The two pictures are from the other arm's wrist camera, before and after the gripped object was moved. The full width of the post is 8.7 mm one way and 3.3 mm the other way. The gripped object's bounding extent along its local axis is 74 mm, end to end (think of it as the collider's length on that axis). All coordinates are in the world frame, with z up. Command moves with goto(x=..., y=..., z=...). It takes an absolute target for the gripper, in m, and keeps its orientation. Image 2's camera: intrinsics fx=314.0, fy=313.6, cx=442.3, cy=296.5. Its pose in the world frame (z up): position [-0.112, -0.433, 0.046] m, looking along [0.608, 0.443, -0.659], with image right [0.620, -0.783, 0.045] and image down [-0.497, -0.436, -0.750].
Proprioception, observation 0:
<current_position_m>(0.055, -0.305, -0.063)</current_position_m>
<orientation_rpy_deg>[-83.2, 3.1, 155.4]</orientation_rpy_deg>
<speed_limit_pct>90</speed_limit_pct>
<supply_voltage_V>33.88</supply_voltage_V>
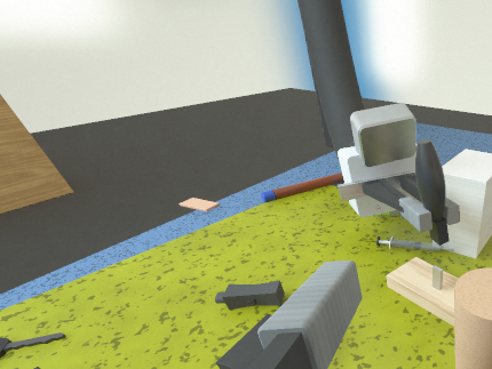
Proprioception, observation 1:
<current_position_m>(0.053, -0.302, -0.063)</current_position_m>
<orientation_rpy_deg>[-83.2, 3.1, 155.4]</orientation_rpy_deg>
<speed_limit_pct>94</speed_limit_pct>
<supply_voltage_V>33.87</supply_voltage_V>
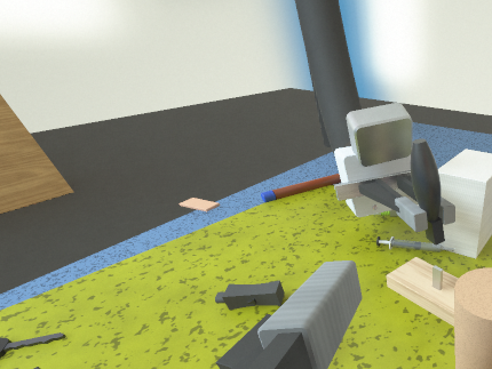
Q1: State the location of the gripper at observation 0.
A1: (0.055, -0.305, -0.063)
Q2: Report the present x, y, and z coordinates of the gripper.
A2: (0.053, -0.302, -0.063)
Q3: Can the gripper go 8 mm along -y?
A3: goto(x=0.053, y=-0.310, z=-0.063)
